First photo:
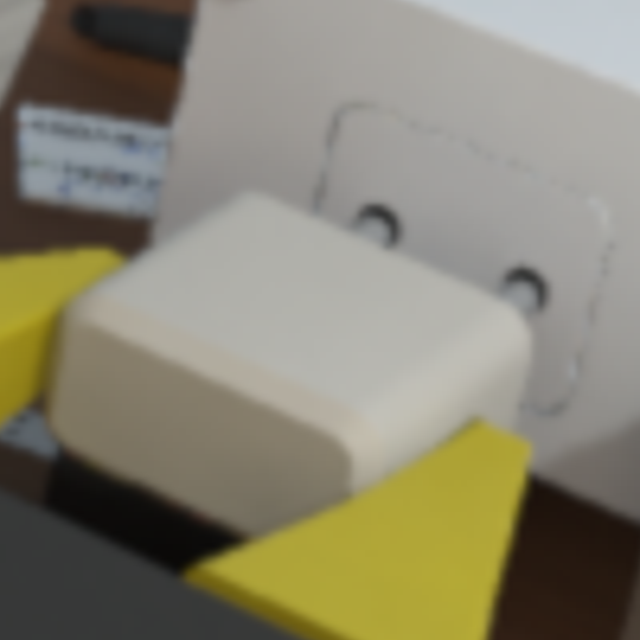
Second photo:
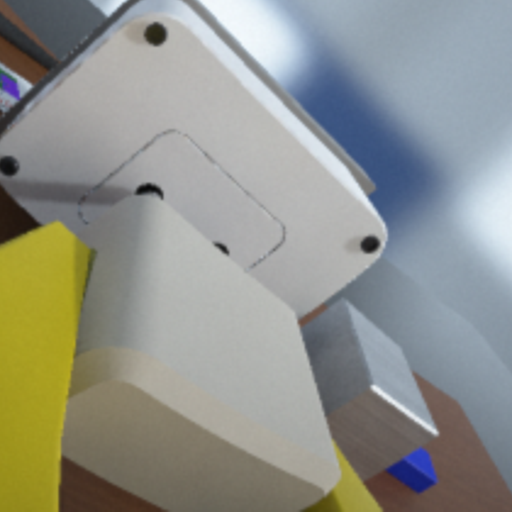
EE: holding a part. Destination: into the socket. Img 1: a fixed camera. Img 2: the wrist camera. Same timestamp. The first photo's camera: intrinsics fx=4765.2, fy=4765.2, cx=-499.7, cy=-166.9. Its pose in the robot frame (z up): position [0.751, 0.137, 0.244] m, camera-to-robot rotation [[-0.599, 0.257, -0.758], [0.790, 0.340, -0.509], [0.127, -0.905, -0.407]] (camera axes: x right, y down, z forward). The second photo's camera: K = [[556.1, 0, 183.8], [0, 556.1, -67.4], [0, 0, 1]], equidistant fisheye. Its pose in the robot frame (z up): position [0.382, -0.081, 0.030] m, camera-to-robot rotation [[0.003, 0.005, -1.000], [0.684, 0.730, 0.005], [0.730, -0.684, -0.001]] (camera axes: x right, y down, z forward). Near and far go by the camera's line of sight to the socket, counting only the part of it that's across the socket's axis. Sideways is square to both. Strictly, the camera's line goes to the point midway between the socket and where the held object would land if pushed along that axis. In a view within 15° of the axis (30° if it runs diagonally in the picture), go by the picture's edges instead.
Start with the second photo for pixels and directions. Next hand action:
It's lined up and straight, so push it straight in.
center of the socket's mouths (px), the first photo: (451, 258)
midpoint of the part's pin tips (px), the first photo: (449, 263)
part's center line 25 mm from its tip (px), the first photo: (346, 336)
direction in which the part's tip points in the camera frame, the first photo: [0.60, -0.25, 0.76]
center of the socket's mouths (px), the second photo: (182, 225)
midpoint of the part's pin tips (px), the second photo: (184, 231)
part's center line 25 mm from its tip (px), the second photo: (184, 307)
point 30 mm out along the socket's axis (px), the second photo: (182, 319)
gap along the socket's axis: 2 mm
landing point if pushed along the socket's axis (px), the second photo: (184, 227)
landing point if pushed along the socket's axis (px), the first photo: (455, 259)
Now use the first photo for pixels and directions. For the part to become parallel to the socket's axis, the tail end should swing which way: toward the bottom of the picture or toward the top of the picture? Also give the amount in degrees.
0.3 degrees down
